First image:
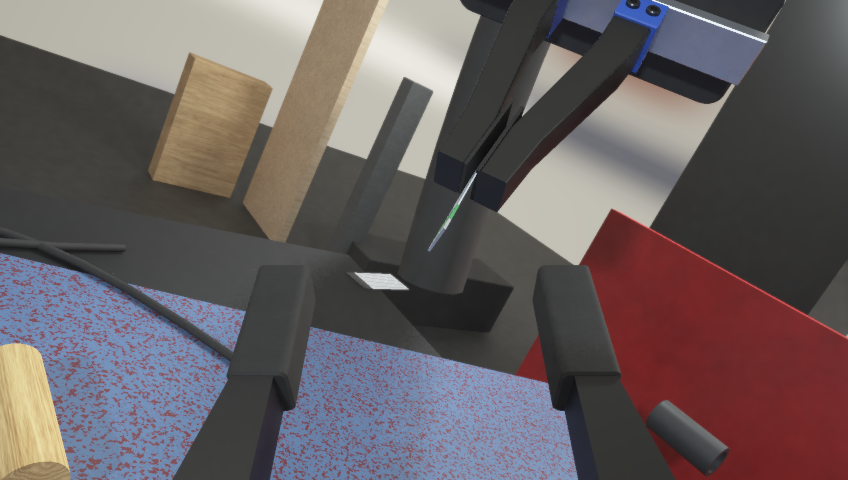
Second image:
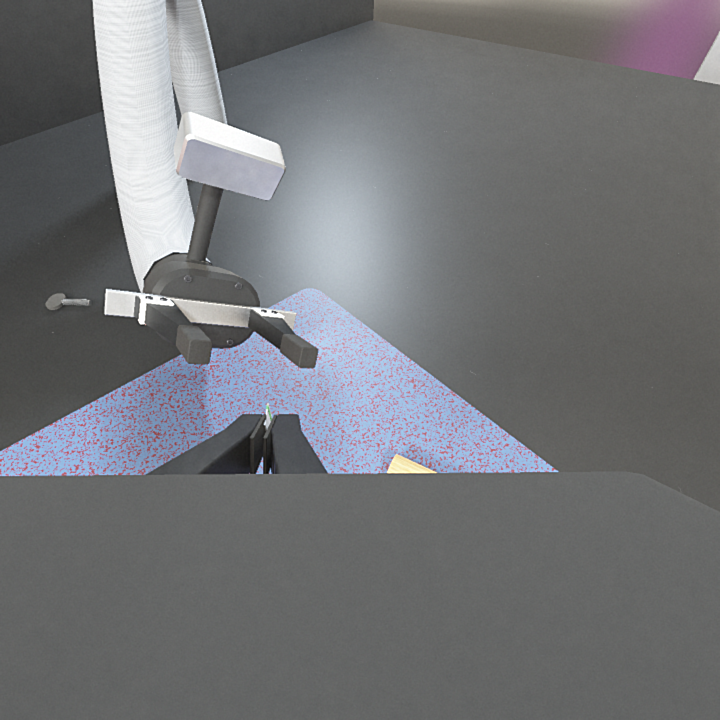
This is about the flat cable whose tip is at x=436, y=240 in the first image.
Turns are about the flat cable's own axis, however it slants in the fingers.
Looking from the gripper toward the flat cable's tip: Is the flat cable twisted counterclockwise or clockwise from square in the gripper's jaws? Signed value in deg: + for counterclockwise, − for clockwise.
14
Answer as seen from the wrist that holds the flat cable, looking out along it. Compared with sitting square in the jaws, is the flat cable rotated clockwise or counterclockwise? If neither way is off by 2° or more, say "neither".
counterclockwise
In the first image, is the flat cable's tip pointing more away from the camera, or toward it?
toward
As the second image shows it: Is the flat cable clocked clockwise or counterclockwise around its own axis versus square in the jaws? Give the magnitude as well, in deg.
14° counterclockwise
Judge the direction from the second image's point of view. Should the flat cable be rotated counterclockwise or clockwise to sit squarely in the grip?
clockwise
